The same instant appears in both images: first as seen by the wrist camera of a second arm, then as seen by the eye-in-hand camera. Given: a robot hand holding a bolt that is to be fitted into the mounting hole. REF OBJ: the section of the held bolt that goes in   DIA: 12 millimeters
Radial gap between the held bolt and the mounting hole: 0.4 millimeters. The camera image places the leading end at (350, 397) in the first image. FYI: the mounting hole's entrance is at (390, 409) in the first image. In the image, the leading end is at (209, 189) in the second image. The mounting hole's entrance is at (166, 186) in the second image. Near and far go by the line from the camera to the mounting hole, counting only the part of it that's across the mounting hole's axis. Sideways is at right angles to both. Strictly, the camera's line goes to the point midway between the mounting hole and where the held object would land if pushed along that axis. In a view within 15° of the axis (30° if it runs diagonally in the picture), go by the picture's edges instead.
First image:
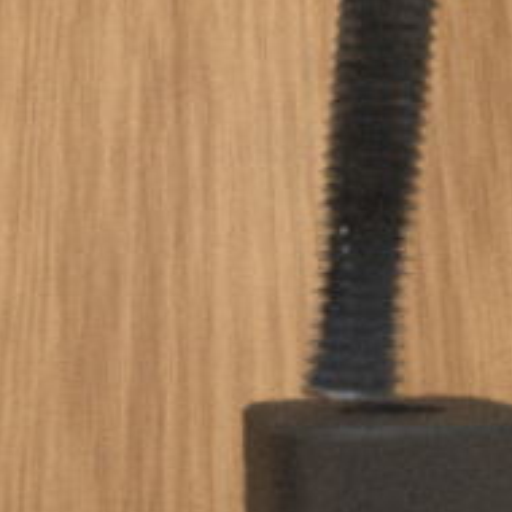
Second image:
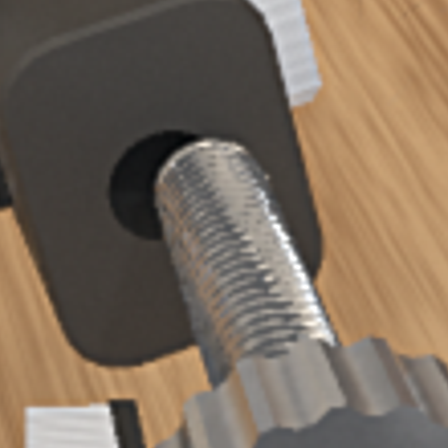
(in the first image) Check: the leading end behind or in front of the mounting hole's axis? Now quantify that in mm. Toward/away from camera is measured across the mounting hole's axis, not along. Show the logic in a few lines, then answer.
The first image: leading end at (350, 397), mounting hole at (390, 409)
The second image: leading end at (209, 189), mounting hole at (166, 186)
Let g be the gap along the axis, d the offset away from the first image's camera, and s the offset to the right in the first image
s ≈ -4.4 mm
In the first image it looks 1.3 mm out along the axis: 1.0 g + 0.08 d = 1.3
In the second image it looks 2.7 mm out along the axis: 0.5 g + 0.78 d - 0.39 s = 2.7
Solving: g = 1.3 mm, d = 0.5 mm
Answer: Behind, 0.5 mm
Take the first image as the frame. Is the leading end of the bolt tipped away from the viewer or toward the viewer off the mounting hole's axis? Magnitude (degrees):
Away, 1°
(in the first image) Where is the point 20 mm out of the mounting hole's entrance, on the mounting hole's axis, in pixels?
(382, 229)
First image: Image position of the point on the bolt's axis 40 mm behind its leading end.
(383, 46)
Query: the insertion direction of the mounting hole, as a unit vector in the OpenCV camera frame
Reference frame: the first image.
[0.02, 0.99, -0.11]
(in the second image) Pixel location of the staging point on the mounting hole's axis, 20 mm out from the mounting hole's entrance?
(223, 276)
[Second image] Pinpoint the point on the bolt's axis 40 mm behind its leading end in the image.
(286, 394)
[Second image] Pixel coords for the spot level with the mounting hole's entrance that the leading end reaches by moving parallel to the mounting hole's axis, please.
(206, 184)
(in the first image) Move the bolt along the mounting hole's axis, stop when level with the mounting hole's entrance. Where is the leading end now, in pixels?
(350, 409)
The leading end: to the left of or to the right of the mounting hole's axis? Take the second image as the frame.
Right
